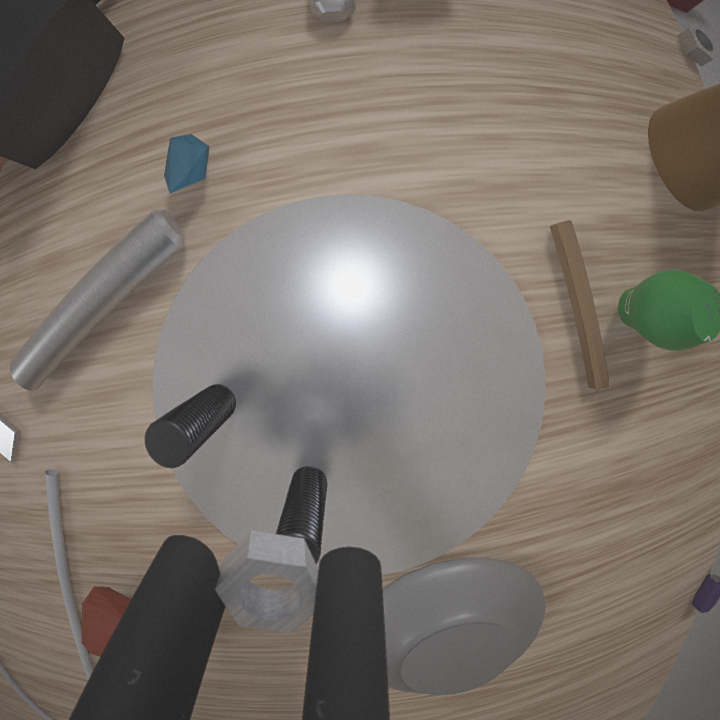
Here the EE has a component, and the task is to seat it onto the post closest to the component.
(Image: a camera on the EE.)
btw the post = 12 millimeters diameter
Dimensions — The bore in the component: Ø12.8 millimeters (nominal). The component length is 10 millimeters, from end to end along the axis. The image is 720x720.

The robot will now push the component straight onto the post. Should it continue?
Not yet. Swing the component's back end 7° to the left, pivoting on its leading end. Move the component 4.5 mm to the right. Then slide it straight on.
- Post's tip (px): (295, 554)
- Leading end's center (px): (271, 568)
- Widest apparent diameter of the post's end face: 49 px
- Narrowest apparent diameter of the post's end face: 38 px
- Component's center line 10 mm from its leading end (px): (270, 598)
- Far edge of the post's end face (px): (291, 571)
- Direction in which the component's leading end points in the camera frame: [-0.16, -0.15, 0.98]
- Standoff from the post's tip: 7.6 mm
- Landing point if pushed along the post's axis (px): (276, 549)
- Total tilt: 7°
